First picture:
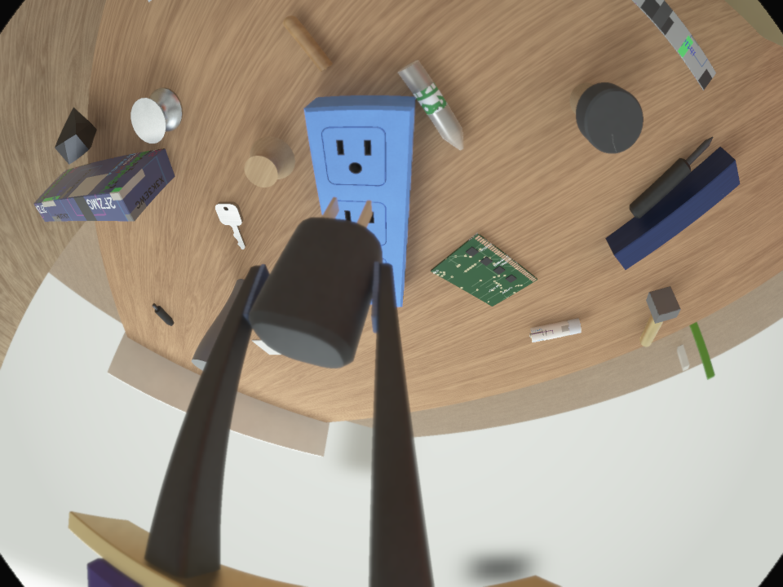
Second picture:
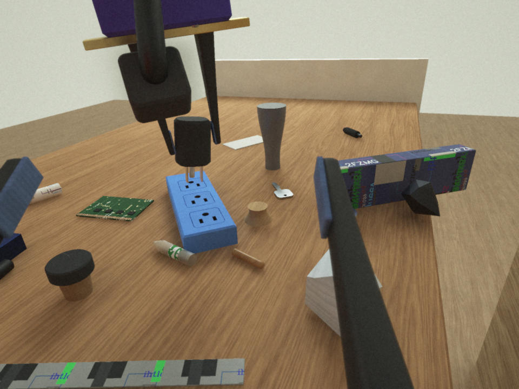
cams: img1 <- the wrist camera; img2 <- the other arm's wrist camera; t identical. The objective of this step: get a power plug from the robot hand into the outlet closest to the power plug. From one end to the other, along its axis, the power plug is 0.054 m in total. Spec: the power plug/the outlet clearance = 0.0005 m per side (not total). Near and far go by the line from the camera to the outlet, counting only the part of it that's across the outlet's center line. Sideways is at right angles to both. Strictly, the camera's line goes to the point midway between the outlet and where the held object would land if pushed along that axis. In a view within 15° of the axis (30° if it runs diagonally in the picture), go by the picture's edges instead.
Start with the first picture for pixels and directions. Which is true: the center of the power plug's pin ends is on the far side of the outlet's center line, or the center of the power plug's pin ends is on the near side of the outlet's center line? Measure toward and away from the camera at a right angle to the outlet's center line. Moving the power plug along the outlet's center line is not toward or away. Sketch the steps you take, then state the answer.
The first picture: tip at [354, 215], outlet at [354, 157]
The second picture: tip at [193, 179], outlet at [206, 217]
Let g be the gap along the axis, d the offset away from the first picture's camera, and s the offset to the right in the first picture
s ≈ 8.6 mm
In the first picture it looks 19.8 mm out along the axis: 0.49 g + 0.87 d - 0.05 s = 19.8
In the second picture it looks 34.9 mm out along the axis: 0.87 g + 0.47 d + 0.11 s = 34.9
Solving: g = 38.0 mm, d = 1.8 mm
=> far side

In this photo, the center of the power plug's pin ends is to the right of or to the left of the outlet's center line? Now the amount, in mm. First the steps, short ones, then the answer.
Tip at [354, 215], outlet at [354, 157]
Gap along the axis ≈ 37.9 mm
Pushed straight in, it lands at [370, 166]
Its miss has a component of 18.4 px right
Scale that way ≈ 2.14 px/mm
Offset = 18.4 / 2.14 = 8.6 mm
=> right, 8.6 mm

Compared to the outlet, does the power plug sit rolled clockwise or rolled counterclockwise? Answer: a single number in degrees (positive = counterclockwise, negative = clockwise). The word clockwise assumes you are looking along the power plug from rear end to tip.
1

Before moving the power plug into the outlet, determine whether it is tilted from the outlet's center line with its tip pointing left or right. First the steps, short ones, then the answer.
Tip at [354, 215]
50 mm back along its center line: [302, 335]
If it were straight, that would be at [320, 335]
The difference has a component of 16.6 px left
At about 3.67 px/mm, that's 16.6 / 3.67 = 4.5 mm
Its rear end leans asin(4.5 / 50) = 5° that way, so its tip points right
=> right

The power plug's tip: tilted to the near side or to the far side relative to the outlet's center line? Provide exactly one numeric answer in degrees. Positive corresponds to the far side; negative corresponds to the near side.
-5

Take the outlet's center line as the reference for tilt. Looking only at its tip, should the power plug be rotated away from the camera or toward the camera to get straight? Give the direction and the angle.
Away from the camera, 5°
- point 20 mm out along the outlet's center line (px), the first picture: [344, 179]
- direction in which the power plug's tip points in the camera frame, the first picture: [0.22, -0.81, 0.55]
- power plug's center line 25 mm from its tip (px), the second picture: [192, 152]
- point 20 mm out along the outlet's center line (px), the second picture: [204, 198]
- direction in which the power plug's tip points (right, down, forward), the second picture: [-0.06, 0.93, 0.37]
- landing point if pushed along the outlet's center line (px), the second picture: [198, 216]

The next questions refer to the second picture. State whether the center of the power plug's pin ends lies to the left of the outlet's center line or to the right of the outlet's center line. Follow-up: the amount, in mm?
left, 7.9 mm

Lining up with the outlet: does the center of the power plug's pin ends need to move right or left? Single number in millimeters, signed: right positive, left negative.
7.9

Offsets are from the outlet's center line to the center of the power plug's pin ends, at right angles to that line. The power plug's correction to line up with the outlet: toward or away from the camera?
Toward

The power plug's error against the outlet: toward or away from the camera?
Away
